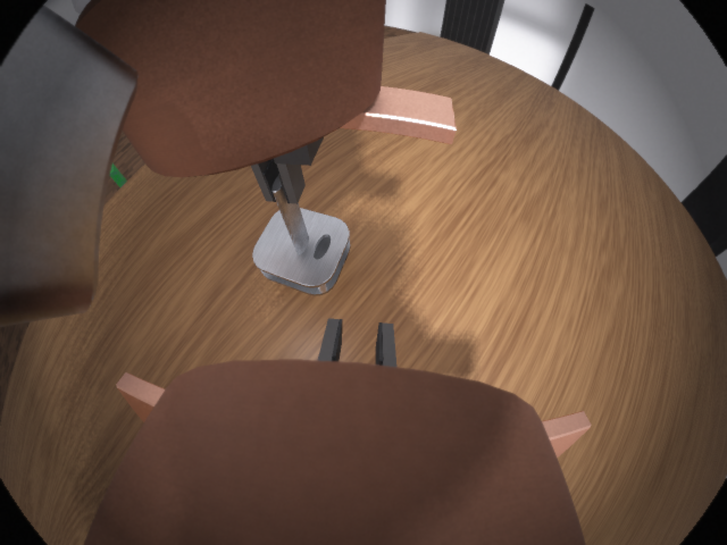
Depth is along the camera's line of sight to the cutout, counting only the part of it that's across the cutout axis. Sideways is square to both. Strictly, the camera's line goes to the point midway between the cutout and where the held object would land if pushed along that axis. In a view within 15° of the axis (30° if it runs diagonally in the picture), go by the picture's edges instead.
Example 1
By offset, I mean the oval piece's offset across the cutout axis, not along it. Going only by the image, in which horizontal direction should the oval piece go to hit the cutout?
Rightward

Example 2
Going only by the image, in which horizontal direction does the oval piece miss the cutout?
Leftward

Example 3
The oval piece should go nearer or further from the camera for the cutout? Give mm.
Nearer, 4.8 mm.

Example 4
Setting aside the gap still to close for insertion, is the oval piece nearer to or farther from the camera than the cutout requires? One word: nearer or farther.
farther

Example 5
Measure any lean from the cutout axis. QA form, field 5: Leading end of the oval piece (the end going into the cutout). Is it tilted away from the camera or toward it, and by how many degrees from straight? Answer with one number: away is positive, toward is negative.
-5°

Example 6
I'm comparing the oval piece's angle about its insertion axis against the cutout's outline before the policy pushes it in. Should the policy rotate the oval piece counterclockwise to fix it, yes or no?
No.

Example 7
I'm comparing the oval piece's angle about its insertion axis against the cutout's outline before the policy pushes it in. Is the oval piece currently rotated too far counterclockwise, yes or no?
Yes.

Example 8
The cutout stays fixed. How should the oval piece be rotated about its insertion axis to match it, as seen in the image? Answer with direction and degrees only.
clockwise 9 degrees
